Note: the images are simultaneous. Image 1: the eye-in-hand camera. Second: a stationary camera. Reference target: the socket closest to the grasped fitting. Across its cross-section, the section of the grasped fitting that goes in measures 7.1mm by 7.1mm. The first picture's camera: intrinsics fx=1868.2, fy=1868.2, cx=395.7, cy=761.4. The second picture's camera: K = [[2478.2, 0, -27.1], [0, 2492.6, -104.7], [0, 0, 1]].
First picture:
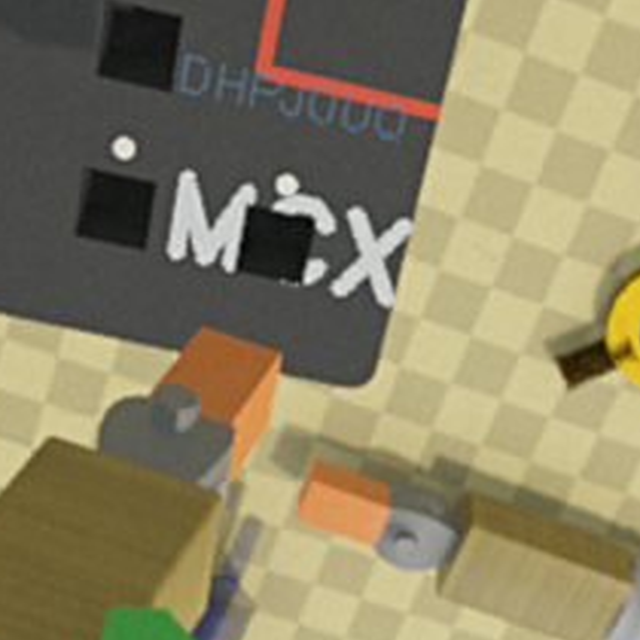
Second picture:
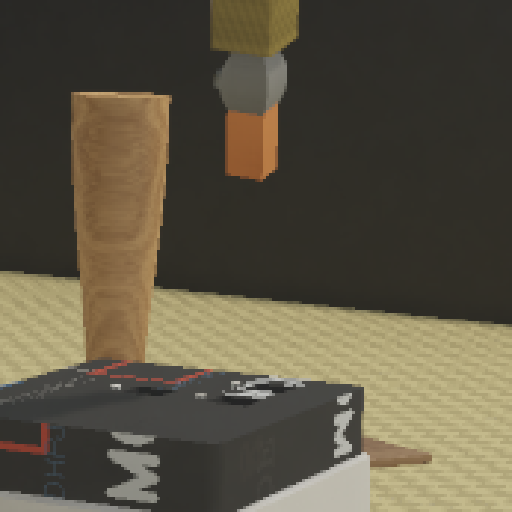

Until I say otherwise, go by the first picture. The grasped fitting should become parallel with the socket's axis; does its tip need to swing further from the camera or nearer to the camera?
further
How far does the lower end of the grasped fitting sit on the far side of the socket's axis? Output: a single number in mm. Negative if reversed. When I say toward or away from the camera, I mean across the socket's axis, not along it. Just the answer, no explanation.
-3.7
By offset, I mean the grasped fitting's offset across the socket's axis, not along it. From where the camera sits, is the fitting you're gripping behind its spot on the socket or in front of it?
In front
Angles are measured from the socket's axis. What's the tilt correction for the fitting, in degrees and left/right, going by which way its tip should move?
15° left
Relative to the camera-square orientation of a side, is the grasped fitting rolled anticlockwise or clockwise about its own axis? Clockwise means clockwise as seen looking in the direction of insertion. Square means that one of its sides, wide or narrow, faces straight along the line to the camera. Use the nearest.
anticlockwise
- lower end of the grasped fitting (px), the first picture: (237, 374)
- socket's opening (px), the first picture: (274, 245)
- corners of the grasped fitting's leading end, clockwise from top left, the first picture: (203, 324), (283, 351), (270, 423), (192, 397)
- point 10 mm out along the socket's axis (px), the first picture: (269, 283)
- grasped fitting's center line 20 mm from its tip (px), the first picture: (149, 494)
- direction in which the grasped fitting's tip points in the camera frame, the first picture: [0.28, -0.62, 0.74]
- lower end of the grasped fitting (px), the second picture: (251, 171)
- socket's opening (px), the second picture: (269, 388)
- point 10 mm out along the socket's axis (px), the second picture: (270, 332)
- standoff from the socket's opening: 39.1 mm
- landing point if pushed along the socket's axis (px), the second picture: (247, 387)
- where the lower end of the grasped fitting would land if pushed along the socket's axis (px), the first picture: (263, 207)
